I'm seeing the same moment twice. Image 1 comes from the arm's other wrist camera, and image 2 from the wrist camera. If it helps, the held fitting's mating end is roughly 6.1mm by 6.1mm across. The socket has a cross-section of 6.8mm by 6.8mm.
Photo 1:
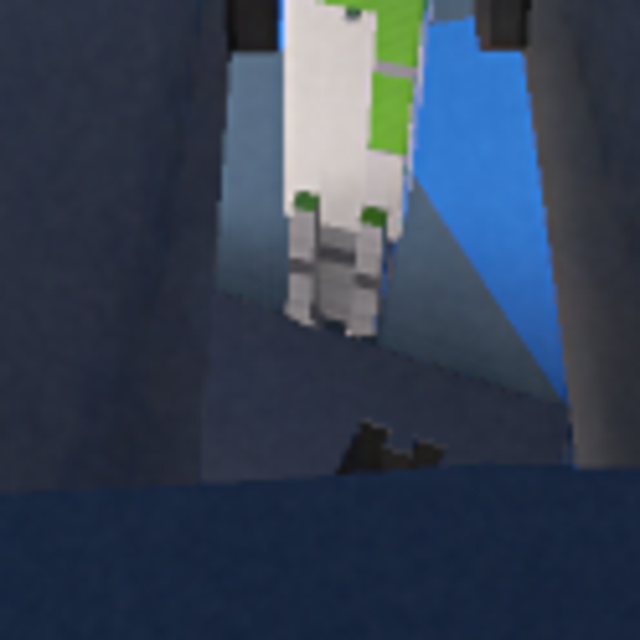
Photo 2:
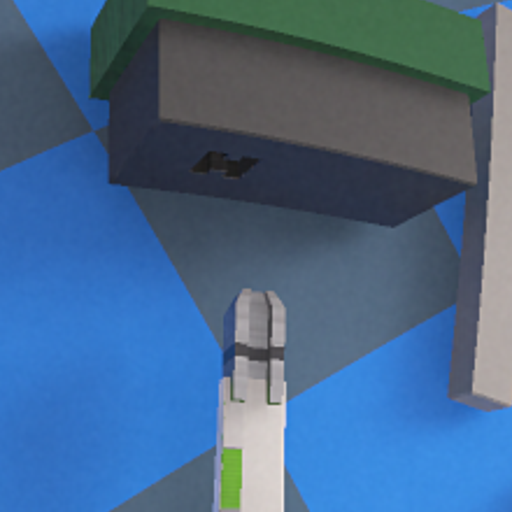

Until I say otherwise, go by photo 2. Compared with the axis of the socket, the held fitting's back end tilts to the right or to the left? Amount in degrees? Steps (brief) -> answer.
Tip at (254, 294)
20 mm back along its center line: (250, 451)
If it were straight, that would be at (257, 452)
The difference has a component of 7.6 px to the left
At about 8.27 px/mm, that's 7.6 / 8.27 = 0.9 mm
Its back end leans asin(0.9 / 20) = 3° that way, so its tip points to the right
So: left, 3°
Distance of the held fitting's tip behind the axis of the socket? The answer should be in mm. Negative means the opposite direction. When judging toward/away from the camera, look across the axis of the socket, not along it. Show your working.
Photo 2: tip at (254, 294), socket at (224, 165)
Photo 1: tip at (340, 309), socket at (386, 468)
Let g be the gap along the axis, d the offset away from photo 2's camera, and s the offset to the right in photo 2
s ≈ 3.3 mm
In photo 2 it looks 16.2 mm out along the axis: 0.91 g + 0.41 d - 0.01 s = 16.2
In photo 1 it looks 11.2 mm out along the axis: 0.54 g + 0.84 d - 0.04 s = 11.2
Solving: g = 16.6 mm, d = 2.8 mm
So: 2.8
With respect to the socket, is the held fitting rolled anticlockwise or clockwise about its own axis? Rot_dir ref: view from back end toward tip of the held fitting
anticlockwise
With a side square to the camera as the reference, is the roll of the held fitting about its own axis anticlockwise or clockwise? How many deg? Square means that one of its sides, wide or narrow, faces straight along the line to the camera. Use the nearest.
clockwise, 16°
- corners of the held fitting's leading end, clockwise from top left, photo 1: (320, 283), (373, 294), (360, 337), (306, 324)
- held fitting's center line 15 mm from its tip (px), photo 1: (348, 175)
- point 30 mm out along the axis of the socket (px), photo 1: (390, 219)
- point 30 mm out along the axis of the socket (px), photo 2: (229, 396)
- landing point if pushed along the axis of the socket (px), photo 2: (251, 174)
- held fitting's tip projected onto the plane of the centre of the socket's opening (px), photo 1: (342, 437)
